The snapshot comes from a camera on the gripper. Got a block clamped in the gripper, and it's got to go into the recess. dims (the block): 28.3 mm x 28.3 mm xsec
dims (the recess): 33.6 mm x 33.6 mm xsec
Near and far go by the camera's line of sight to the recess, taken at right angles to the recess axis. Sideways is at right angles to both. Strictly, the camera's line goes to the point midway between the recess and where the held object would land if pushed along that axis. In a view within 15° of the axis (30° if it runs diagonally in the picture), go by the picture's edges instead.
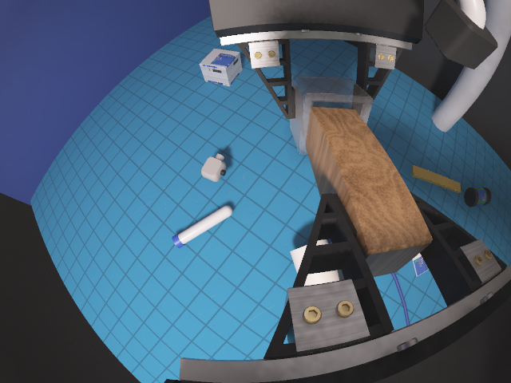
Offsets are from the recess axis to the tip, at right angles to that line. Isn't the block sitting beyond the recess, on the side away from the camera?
No
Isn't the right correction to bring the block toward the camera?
No
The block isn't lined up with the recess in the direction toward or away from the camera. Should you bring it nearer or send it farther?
Farther
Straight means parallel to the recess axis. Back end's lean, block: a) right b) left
b
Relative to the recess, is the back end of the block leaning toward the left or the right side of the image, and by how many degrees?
Toward the left side, 1.9 degrees
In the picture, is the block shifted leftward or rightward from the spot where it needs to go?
It's shifted leftward.
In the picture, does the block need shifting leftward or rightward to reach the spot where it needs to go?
It needs shifting rightward.
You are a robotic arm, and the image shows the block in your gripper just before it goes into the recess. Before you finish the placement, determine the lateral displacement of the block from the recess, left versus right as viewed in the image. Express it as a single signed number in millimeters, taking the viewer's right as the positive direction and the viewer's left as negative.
-3.8 mm
